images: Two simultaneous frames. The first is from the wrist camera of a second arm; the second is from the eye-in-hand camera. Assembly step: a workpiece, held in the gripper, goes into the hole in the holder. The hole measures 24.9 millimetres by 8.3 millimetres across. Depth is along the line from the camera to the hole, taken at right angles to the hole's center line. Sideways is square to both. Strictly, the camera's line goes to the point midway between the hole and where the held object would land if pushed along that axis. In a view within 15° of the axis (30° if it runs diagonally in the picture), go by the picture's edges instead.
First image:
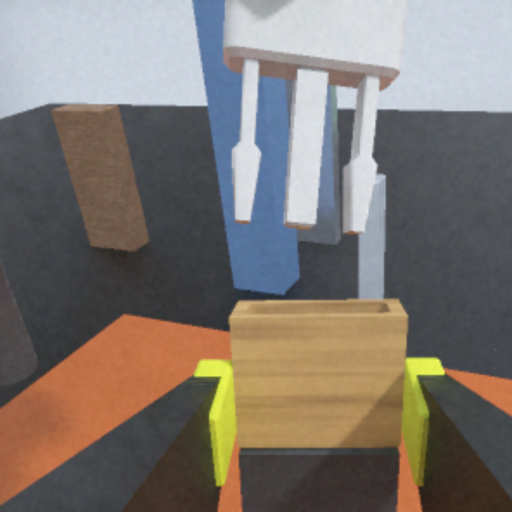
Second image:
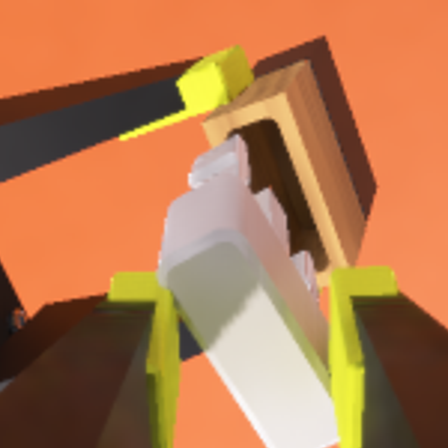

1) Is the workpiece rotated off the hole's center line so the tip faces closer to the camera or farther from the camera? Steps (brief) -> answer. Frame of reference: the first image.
If it were straight, the workpiece would be seen about 84° from end-on
It's seen about 94° from end-on
Its rear end leans 94 - 84 = 10° farther from the camera, so its tip points closer to the camera
So: Closer
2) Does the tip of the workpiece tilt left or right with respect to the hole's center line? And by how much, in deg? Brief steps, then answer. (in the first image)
Tip at (298, 227)
30 mm back along its center line: (314, 25)
If it were straight, that would be at (294, 13)
The difference has a component of 19.3 px right
At about 6.6 px/mm, that's 19.3 / 6.6 = 2.9 mm
Its rear end leans asin(2.9 / 30) = 6° that way, so its tip points left
So: Left, 6 degrees
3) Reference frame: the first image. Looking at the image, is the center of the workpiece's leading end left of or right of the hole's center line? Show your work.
Tip at (298, 227), hole at (318, 308)
Gap along the axis ≈ 13.6 mm
Pushed straight in, it lands at (300, 307)
Its miss has a component of 18.0 px left
Scale that way ≈ 5.66 px/mm
Offset = 18.0 / 5.66 = 3.2 mm
So: Left
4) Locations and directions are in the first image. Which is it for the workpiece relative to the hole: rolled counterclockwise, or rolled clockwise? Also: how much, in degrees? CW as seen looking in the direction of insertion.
Counterclockwise, 8 degrees
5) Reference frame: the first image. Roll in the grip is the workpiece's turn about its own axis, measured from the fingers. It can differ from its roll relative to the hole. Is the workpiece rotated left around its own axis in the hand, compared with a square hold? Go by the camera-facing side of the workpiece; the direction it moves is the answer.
No
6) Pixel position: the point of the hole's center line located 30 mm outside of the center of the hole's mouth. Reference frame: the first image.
(317, 116)
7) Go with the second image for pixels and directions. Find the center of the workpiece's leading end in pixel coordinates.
(255, 212)
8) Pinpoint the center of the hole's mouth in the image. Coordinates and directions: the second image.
(278, 202)
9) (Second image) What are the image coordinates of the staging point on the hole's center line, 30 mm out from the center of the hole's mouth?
(238, 279)
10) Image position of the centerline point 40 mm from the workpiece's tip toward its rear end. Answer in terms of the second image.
(259, 350)
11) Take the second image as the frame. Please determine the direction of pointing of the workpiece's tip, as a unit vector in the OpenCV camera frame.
[0.02, -0.49, 0.87]
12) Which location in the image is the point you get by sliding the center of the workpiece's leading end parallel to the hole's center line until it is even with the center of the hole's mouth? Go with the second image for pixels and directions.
(272, 182)
